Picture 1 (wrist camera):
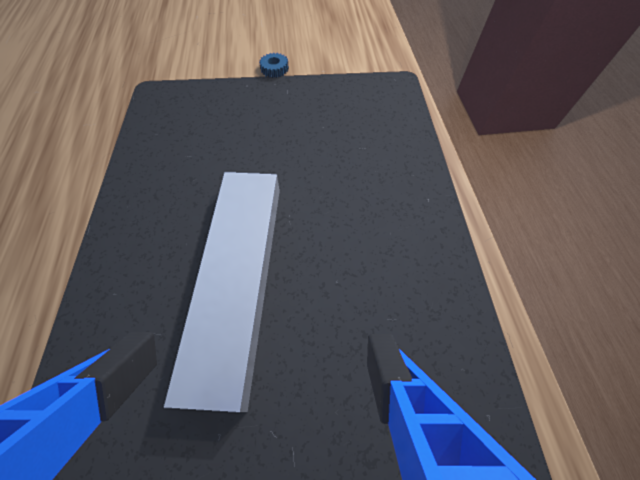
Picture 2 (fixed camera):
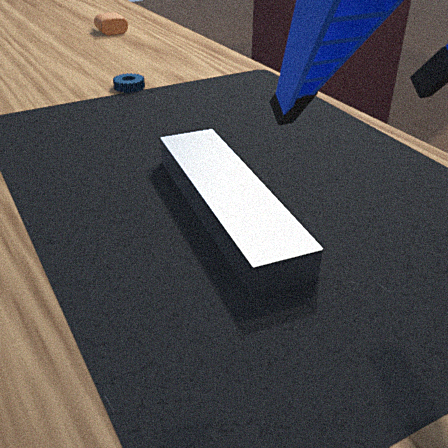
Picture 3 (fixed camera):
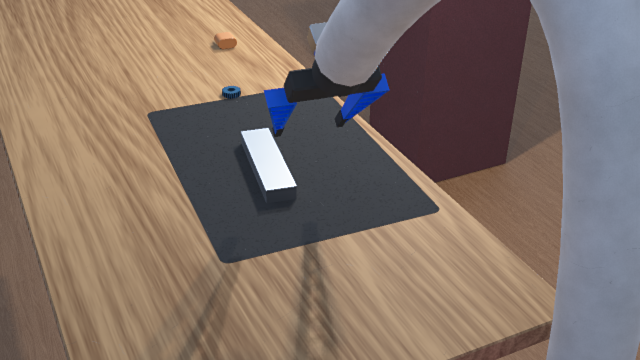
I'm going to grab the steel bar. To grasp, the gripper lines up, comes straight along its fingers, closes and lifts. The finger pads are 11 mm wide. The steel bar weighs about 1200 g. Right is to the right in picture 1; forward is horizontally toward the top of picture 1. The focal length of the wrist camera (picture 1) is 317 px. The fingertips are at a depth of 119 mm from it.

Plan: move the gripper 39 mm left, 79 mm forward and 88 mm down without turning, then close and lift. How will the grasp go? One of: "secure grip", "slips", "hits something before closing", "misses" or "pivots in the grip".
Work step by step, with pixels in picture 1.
Open fingertips: (184, 259) and (291, 259)
Their height above the table: 11 mm
Way in: clear.
The fingers overlap it by 19 mm from their tips.
Width at the pads: 43 mm
Once gripped, the pads press on it head-on.
Weight: about 1200 g
Center of mass: (234, 275)
The pads can hold that.
Answer: secure grip
